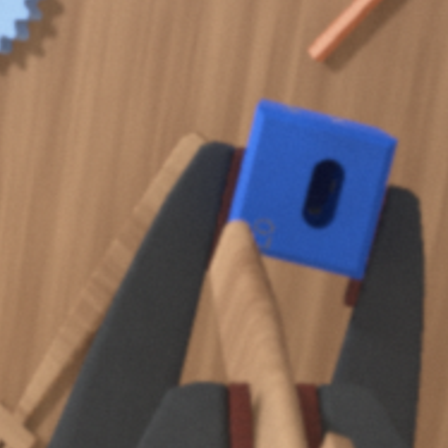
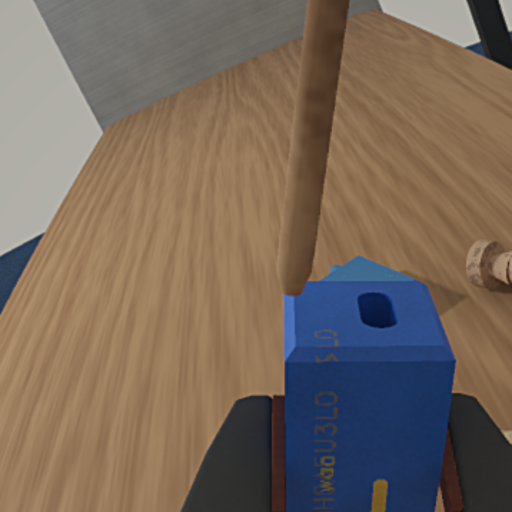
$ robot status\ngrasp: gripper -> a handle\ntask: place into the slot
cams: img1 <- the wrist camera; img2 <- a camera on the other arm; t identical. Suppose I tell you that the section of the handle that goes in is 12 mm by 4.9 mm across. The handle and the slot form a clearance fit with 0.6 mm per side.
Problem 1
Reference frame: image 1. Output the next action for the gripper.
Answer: Swing the handle's rear end 5° left and 4° up in the image, pivoting on its leading end. Roll it 6° counterclockwise, as seen from its rear end. Shift the handle 16.7 mm right and 8.7 mm up in the image. Then guide it straight in.
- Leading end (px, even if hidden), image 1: [229, 247]
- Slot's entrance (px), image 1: [323, 194]
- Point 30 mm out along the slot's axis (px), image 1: [329, 212]
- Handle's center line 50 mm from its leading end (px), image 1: [249, 324]
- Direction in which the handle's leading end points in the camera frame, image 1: [-0.04, -0.30, 0.95]
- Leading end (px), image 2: [293, 284]
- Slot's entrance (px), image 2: [377, 309]
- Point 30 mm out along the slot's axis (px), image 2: [386, 134]
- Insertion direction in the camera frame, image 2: [-0.01, 0.84, 0.54]
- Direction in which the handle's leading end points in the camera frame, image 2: [-0.12, 0.81, 0.57]
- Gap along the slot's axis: 10.4 mm
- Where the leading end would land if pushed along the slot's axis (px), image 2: [293, 346]
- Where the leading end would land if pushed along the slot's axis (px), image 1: [231, 239]
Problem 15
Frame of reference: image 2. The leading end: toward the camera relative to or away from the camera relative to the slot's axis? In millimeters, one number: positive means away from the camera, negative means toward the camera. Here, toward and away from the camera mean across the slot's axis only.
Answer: -13.4
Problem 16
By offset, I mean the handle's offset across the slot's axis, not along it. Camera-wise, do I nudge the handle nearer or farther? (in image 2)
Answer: farther
